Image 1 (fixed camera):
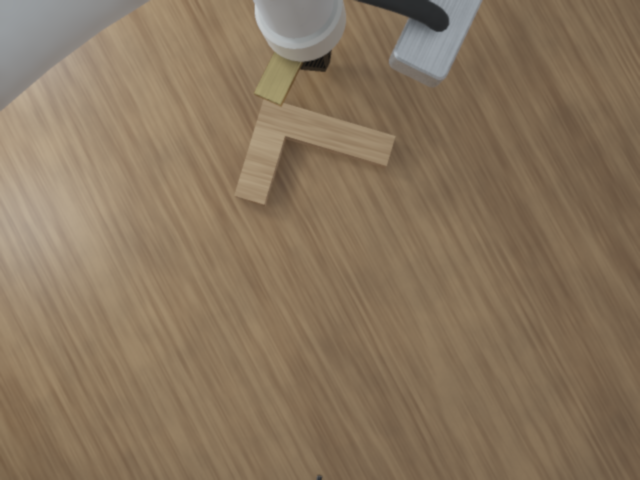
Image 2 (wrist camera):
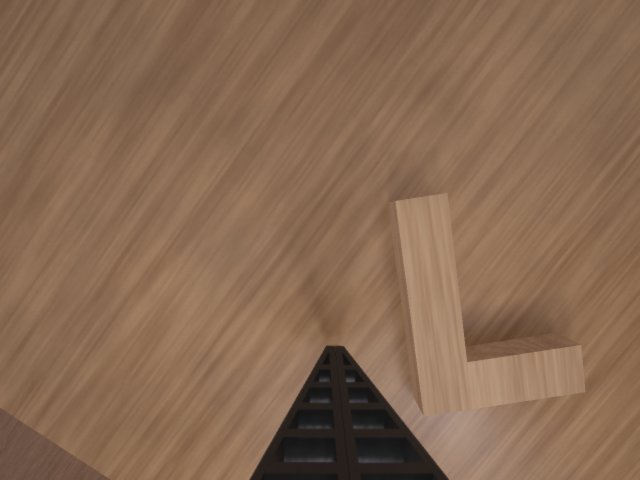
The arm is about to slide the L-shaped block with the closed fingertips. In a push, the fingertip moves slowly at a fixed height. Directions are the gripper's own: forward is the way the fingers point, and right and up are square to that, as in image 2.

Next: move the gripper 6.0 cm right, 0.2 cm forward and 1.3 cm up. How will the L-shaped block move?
It slides along with almost no turn.
